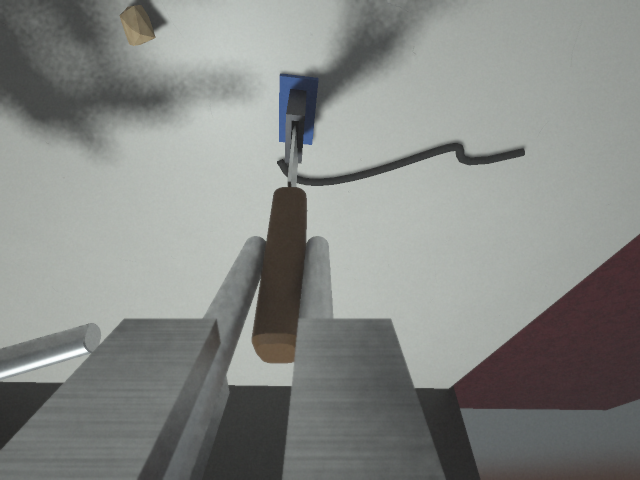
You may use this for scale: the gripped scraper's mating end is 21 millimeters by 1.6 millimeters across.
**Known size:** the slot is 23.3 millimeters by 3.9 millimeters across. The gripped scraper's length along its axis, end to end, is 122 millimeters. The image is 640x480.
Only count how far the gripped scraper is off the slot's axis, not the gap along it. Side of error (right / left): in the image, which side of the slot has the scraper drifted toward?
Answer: Right
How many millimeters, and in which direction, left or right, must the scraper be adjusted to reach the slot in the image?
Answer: 1.0 mm, left
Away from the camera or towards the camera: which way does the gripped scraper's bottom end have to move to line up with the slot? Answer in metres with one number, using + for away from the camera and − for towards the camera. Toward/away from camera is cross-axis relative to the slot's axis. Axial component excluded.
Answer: +0.0004
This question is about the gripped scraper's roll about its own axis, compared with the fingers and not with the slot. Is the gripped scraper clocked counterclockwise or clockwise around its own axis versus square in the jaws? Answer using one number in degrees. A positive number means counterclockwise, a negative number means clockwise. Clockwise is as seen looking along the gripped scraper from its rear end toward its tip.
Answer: 0
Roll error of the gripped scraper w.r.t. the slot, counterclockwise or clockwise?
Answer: counterclockwise
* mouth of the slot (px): (294, 140)
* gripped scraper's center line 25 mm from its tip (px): (293, 165)
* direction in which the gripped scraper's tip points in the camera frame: [-0.01, -0.73, 0.68]
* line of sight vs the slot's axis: 29°
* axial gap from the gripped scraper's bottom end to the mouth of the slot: 0.0008 m
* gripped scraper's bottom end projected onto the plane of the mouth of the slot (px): (296, 140)
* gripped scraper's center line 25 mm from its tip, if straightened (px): (293, 165)
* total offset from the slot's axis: 0.0011 m
